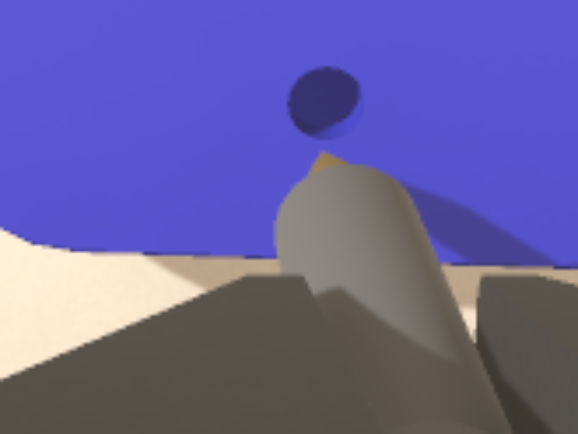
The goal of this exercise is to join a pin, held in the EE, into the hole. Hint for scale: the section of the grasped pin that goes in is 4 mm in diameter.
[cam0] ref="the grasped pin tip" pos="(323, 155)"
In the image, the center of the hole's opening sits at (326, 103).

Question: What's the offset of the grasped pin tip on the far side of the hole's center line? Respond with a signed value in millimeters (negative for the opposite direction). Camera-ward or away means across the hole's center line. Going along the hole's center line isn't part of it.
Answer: 3.2
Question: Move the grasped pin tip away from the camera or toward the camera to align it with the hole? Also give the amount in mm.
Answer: Toward, 3.2 mm
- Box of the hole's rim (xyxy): [288, 67, 364, 139]
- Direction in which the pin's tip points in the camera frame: [0.00, -0.24, 0.97]
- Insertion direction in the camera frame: [0.00, -0.24, 0.97]
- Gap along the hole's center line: 2.7 mm
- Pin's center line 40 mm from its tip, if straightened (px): (399, 406)
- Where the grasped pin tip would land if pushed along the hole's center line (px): (320, 143)
